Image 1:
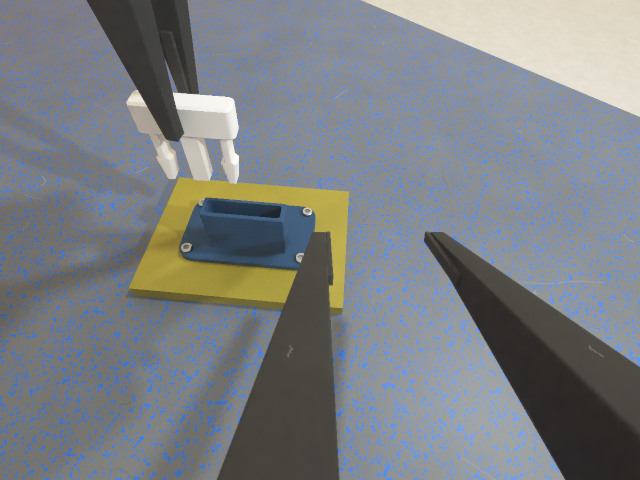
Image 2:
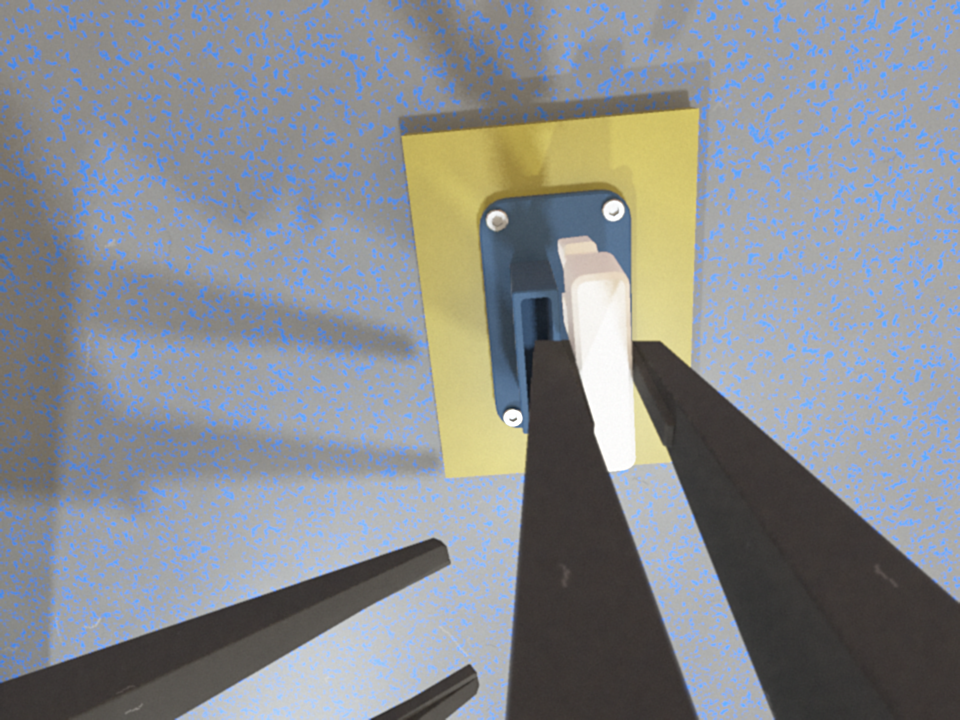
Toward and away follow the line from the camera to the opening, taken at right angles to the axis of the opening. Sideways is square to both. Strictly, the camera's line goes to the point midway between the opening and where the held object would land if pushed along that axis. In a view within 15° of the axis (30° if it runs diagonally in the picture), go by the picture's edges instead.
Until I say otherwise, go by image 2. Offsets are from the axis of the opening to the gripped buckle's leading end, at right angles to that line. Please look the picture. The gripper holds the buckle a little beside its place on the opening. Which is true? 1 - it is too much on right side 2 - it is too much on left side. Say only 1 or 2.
1
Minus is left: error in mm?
13 mm
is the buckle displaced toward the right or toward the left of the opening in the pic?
toward the right
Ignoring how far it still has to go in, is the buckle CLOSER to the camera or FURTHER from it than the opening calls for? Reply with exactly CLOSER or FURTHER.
CLOSER
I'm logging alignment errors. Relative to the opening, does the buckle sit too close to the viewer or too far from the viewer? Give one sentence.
It sits too close to the viewer.
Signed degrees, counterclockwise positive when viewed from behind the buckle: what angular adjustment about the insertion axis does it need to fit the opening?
-2
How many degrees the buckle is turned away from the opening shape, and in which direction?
2° counterclockwise
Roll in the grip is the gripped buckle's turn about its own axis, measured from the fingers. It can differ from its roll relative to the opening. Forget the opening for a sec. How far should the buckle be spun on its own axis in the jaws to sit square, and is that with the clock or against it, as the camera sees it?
7 degrees with the clock
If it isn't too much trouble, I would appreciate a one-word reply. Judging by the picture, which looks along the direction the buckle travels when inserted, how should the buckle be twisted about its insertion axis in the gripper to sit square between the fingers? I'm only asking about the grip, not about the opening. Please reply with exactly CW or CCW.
CW
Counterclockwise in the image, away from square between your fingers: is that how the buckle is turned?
Yes
